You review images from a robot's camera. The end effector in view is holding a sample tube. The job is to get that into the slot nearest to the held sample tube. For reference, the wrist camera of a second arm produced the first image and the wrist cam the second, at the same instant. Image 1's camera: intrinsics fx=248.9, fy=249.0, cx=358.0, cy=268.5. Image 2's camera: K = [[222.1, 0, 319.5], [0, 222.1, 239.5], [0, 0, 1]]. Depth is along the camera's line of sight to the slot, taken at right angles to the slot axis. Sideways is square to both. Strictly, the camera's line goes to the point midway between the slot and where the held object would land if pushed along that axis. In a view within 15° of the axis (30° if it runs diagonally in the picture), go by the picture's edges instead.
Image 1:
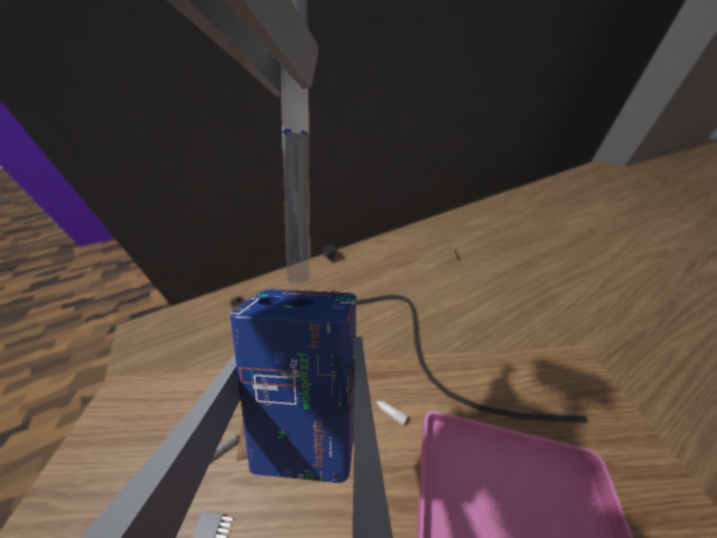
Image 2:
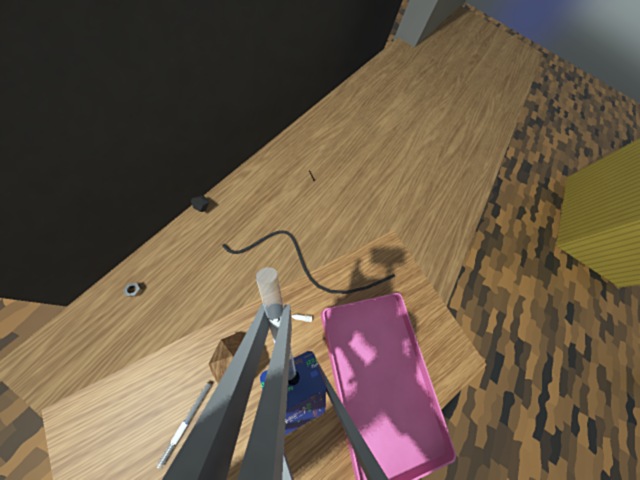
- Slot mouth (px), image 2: (293, 377)
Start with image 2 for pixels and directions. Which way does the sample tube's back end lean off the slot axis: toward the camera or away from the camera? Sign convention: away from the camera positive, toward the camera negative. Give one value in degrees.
+1
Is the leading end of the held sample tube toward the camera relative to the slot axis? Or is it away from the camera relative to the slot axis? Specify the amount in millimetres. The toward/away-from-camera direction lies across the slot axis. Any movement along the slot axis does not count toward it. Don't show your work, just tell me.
0.7 mm away
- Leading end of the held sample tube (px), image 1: (298, 280)
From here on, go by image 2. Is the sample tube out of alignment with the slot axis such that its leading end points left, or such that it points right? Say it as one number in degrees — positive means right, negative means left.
-1
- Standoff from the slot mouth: 8.1 mm
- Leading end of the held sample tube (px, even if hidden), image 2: (289, 373)
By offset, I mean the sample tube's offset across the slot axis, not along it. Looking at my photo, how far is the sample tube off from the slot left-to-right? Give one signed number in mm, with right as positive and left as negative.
-1.4 mm
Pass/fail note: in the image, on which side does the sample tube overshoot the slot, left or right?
Left
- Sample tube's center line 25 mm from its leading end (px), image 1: (297, 212)
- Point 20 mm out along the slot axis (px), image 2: (290, 367)
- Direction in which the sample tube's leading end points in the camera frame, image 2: [0.00, 0.77, 0.64]
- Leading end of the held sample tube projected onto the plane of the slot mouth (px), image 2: (290, 377)
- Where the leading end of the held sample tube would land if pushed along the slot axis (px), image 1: (299, 300)
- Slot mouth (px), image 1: (302, 301)
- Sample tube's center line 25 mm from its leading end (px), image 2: (285, 357)
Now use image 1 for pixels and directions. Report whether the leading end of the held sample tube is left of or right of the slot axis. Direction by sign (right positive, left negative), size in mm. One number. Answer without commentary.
-1.0
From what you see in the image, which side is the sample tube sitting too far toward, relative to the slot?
The left
